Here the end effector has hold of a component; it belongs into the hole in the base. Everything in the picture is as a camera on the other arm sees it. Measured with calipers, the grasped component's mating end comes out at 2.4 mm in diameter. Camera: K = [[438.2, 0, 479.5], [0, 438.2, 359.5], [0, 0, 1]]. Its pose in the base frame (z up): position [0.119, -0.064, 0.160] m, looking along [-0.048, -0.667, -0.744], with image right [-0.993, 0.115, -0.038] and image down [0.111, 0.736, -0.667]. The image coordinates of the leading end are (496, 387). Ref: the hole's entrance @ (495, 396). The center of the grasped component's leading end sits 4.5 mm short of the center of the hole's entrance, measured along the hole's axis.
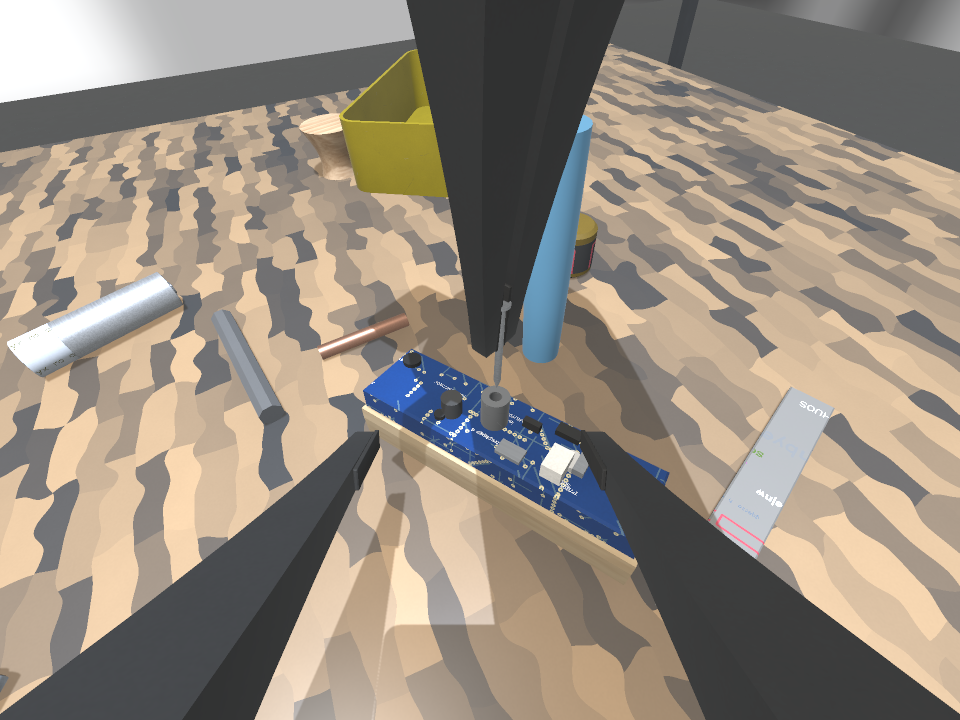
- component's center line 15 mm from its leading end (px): (498, 354)
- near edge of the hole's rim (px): (495, 400)
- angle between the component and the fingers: 2°
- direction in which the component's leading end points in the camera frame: [-0.02, 0.73, 0.68]
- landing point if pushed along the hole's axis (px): (496, 396)
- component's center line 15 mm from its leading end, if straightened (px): (498, 354)
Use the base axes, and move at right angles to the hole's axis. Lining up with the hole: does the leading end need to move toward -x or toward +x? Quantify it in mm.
0.1 mm +x
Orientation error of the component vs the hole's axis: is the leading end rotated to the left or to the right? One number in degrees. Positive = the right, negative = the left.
0
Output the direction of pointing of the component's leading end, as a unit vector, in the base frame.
[0.07, 0.08, -0.99]
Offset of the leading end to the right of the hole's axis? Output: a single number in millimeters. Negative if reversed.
0.1
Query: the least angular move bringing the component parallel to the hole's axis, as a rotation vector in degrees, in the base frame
[0, 0, 0]
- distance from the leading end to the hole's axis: 0.1 mm
